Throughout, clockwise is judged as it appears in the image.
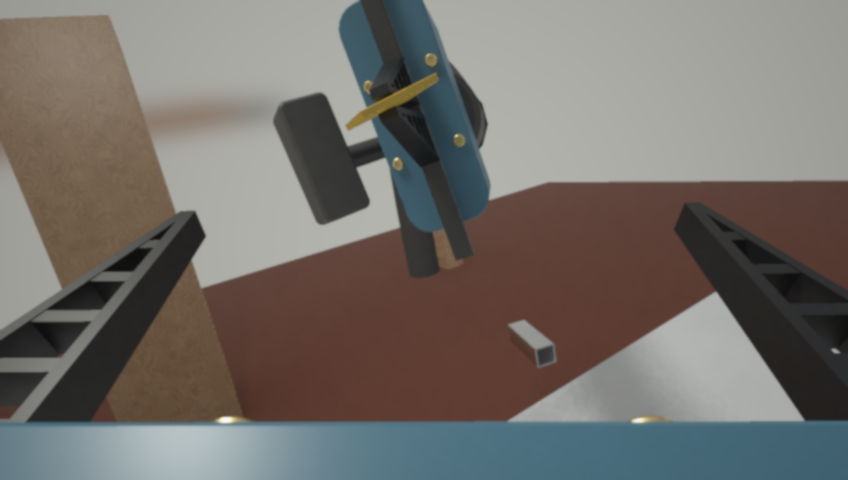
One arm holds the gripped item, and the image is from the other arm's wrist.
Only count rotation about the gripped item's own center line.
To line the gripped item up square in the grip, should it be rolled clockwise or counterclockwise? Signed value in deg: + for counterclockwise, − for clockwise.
-8.1
